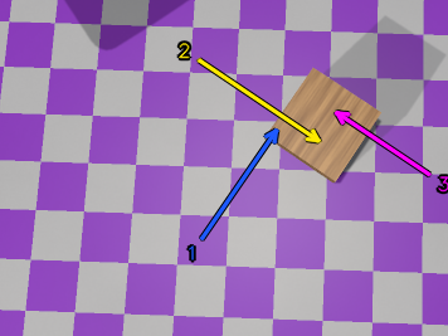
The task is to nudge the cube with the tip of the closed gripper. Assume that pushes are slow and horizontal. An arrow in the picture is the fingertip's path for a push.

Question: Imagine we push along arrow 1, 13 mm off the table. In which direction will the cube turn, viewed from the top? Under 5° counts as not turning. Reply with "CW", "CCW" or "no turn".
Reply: CW
